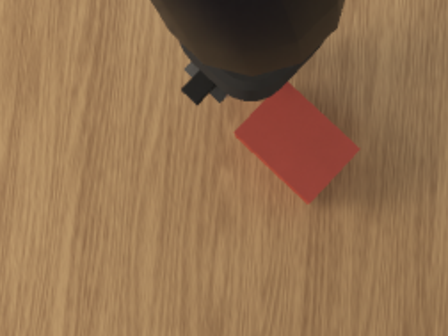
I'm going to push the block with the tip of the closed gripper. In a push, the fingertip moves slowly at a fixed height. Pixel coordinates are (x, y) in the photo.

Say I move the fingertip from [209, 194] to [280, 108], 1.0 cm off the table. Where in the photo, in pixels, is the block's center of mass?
[296, 142]

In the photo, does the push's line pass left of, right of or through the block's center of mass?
Left of it

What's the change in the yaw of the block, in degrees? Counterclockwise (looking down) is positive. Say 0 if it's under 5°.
-52
